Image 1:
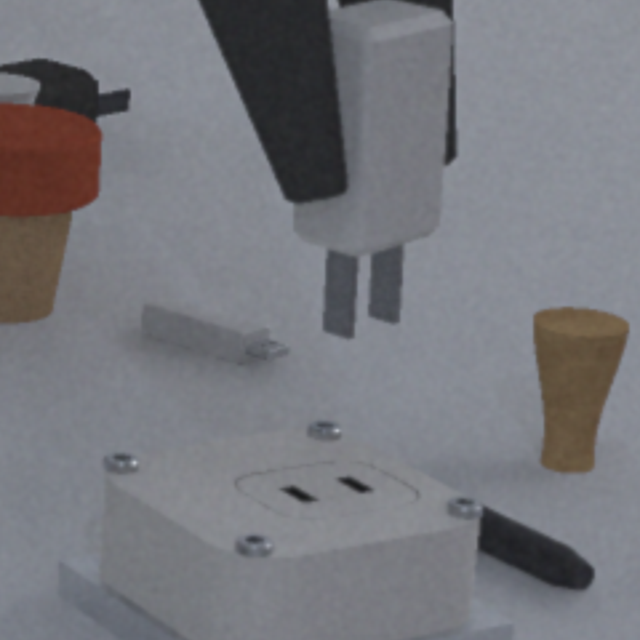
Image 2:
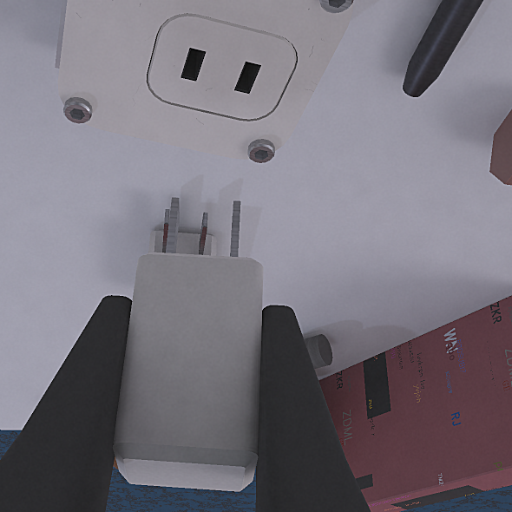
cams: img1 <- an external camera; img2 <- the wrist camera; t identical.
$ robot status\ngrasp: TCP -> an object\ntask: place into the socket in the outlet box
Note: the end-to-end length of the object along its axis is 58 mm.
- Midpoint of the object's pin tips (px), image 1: (361, 328)
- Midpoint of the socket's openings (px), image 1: (327, 489)
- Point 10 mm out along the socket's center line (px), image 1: (331, 438)
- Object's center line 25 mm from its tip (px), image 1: (368, 195)
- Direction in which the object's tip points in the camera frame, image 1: [-0.03, 0.95, 0.32]
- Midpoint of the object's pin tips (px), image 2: (206, 207)
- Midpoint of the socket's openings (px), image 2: (220, 71)
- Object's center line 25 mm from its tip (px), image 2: (197, 309)
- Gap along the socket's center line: 33.6 mm
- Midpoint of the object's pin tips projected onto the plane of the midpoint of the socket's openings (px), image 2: (211, 94)
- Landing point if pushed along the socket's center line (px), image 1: (347, 501)

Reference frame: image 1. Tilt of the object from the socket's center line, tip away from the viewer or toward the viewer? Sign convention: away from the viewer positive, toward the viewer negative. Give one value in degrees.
1

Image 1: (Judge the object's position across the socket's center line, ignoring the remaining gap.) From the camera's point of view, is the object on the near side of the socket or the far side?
The near side.

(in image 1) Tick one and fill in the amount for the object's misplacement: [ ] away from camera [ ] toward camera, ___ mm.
Toward camera, 5.6 mm

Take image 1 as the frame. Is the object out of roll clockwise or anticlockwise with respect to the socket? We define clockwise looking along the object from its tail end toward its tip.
Anticlockwise

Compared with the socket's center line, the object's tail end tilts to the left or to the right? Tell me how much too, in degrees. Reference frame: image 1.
Left, 1 degree

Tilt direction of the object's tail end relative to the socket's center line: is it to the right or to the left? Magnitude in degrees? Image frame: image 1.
Left, 1 degree

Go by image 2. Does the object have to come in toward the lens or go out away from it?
in

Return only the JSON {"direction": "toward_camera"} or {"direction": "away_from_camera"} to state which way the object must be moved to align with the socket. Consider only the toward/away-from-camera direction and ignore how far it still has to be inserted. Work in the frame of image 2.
{"direction": "toward_camera"}
